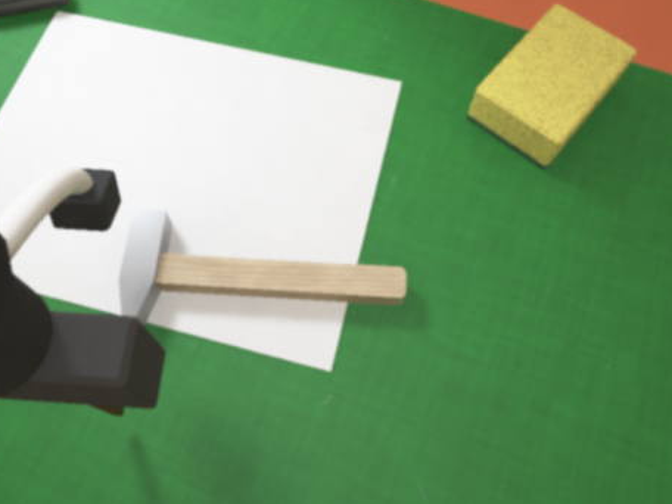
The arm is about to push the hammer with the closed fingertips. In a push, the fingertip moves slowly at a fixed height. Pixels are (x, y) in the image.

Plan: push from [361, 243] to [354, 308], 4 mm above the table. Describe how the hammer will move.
It slides, and turns clockwise by about 10° (seen from above).
